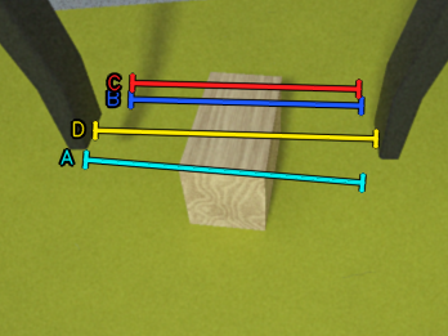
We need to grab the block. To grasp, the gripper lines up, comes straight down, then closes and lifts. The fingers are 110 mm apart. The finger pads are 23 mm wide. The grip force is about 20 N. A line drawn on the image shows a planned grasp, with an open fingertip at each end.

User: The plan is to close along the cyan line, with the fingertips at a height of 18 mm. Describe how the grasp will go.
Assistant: It's held firmly, and lifts cleanly.
